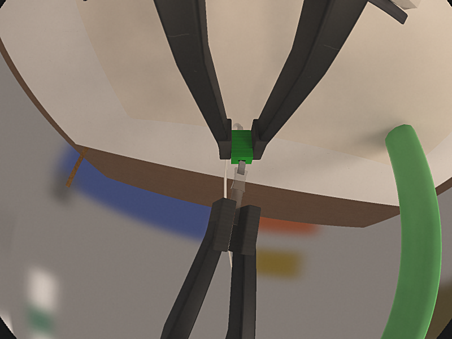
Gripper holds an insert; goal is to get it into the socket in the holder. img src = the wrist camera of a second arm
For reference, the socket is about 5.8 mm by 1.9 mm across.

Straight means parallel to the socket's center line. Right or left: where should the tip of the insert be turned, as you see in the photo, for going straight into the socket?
left

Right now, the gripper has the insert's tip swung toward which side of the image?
Right

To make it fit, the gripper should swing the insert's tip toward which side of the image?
Left

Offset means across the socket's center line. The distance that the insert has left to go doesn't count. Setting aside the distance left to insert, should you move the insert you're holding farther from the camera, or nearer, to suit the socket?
Farther

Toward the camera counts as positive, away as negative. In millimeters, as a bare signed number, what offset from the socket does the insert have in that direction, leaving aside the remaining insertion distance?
5.3

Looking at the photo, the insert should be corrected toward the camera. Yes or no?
No
